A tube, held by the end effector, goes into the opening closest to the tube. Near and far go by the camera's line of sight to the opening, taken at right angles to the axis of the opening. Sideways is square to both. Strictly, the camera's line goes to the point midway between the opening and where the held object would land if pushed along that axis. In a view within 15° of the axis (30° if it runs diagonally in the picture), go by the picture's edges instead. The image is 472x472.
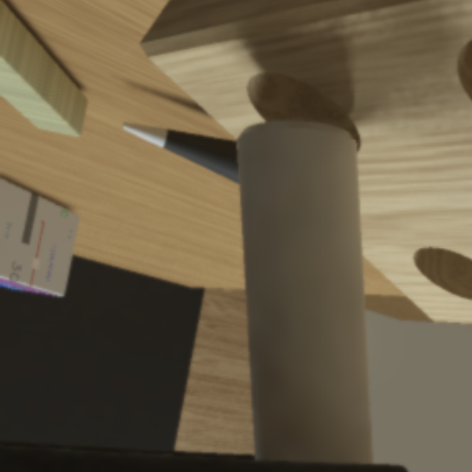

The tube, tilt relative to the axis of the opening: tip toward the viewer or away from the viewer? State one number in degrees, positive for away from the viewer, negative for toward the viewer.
-10
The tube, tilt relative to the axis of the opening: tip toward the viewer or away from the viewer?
toward
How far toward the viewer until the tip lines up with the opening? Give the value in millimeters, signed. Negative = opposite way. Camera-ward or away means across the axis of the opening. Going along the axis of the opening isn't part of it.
-5.1
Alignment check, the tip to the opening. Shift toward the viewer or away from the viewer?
away
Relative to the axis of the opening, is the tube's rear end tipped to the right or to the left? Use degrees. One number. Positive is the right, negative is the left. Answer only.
30
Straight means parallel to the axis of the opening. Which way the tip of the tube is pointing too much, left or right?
It points too much to the left.
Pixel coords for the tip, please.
(297, 135)
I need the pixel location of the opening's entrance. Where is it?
(304, 117)
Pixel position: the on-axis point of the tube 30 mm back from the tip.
(311, 384)
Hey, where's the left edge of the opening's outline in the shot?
(247, 82)
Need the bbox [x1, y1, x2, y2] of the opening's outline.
[246, 72, 360, 158]
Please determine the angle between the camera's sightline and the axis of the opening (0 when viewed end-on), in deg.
61°
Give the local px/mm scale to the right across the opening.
8.6
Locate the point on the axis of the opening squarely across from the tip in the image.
(286, 150)
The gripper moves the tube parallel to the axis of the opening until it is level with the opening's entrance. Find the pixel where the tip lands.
(316, 101)
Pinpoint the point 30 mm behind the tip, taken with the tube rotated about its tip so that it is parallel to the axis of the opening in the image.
(175, 349)
